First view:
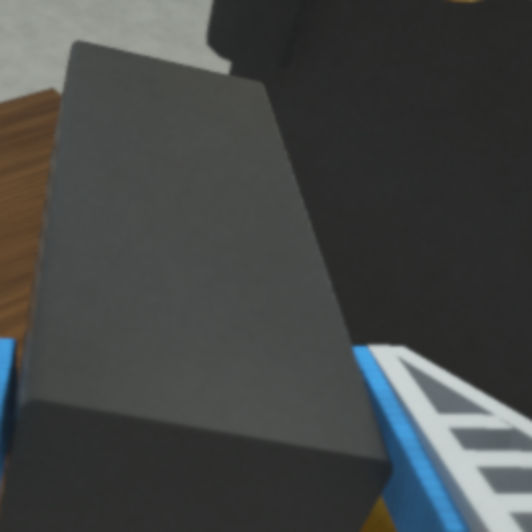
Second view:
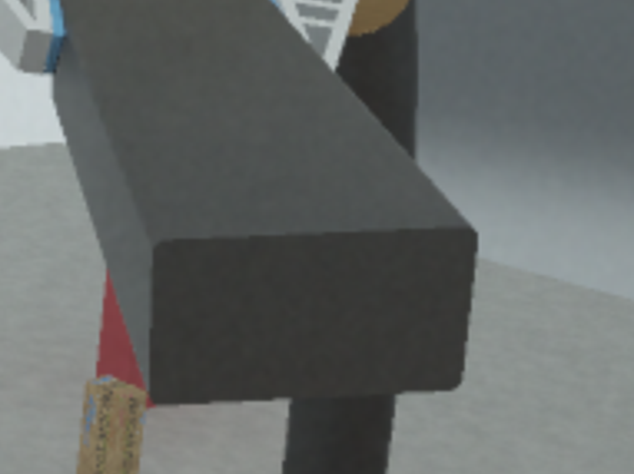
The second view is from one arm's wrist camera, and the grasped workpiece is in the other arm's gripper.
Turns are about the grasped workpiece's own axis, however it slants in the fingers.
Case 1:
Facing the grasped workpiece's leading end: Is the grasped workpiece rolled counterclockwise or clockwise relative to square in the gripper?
counterclockwise
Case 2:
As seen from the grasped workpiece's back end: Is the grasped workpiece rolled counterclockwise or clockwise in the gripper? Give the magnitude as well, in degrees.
clockwise, 11°
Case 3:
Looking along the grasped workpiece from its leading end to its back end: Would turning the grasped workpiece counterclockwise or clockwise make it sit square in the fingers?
clockwise
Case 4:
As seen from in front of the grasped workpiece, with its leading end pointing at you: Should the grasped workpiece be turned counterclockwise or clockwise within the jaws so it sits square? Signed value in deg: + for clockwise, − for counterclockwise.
11
